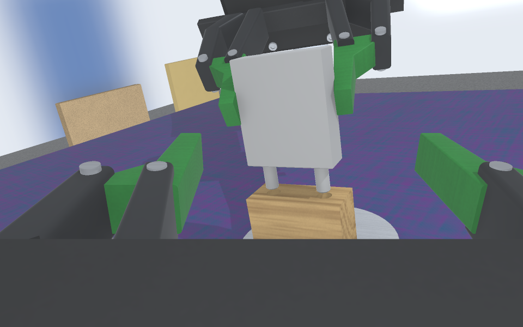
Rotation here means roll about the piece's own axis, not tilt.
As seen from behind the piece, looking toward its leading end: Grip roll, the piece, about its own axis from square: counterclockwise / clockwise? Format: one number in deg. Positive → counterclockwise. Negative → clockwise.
-15.9

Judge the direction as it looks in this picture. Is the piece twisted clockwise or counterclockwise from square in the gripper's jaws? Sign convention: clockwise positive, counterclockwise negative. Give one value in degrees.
15.9

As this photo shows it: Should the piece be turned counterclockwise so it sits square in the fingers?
yes

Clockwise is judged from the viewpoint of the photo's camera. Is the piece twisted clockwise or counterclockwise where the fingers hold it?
clockwise
